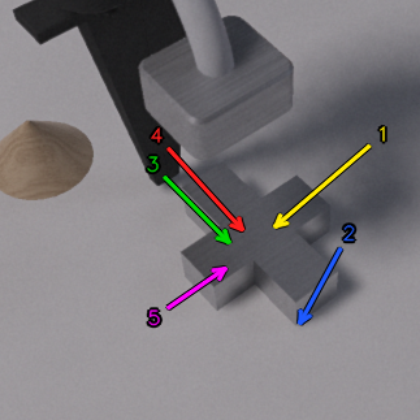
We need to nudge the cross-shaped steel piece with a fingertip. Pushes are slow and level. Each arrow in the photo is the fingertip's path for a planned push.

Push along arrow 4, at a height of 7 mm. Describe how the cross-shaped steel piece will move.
It slides along with almost no turn.
